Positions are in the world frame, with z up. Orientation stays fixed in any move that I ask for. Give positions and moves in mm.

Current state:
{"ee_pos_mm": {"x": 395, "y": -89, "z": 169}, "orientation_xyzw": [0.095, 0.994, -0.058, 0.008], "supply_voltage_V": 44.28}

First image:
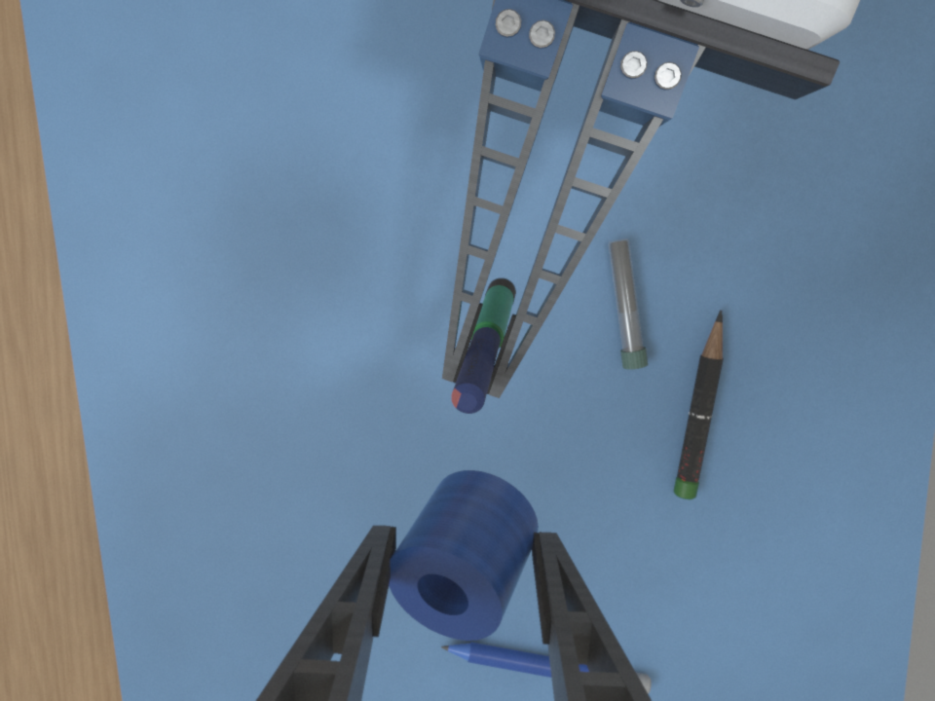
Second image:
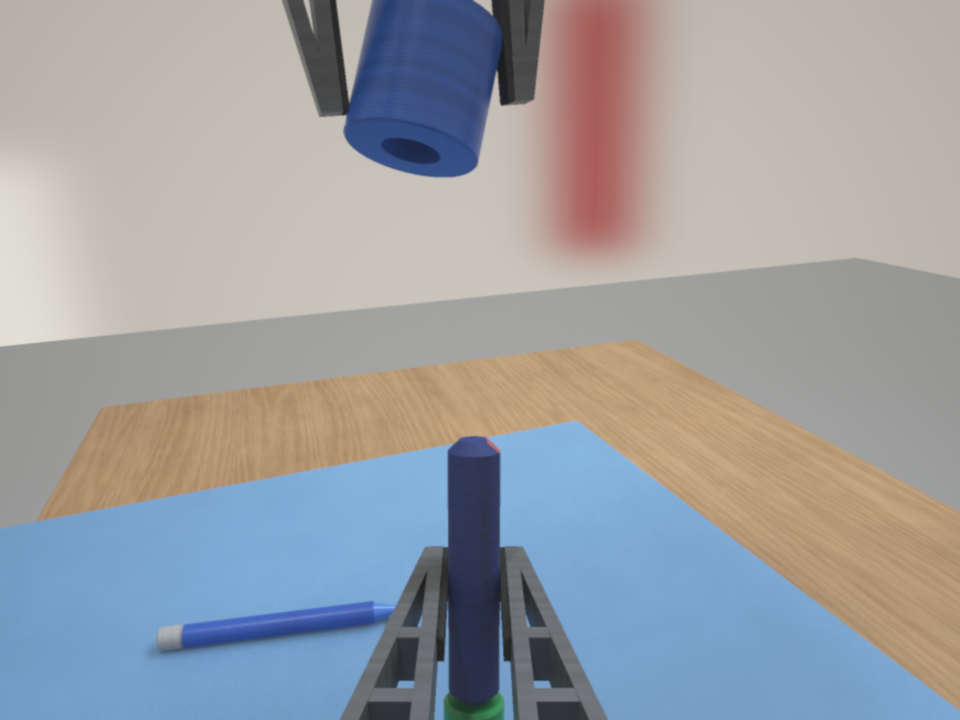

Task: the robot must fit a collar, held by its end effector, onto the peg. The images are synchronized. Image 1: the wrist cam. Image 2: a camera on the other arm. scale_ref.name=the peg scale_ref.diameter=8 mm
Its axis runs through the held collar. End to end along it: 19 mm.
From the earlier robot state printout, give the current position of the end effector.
{"x": 395, "y": -89, "z": 169}
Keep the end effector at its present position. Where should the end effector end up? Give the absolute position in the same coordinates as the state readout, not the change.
{"x": 395, "y": -89, "z": 169}
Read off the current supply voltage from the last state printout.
44.28 V
